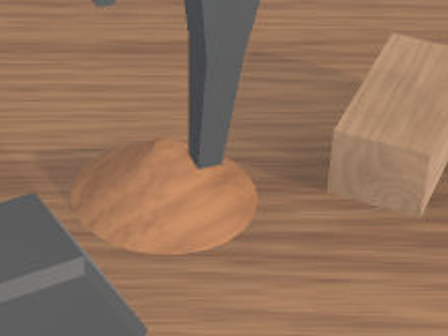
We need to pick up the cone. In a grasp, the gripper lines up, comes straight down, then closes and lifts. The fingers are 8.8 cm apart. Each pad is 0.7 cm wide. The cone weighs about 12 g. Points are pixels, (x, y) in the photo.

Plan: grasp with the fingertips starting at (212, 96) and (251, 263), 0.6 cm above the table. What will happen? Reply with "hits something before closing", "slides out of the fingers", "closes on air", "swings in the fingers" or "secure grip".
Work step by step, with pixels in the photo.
Way in: clear.
The fingers overlap it by 0.3 cm from their tips.
They meet a corner or a slope.
That's too steep for friction to hold.
Answer: slides out of the fingers
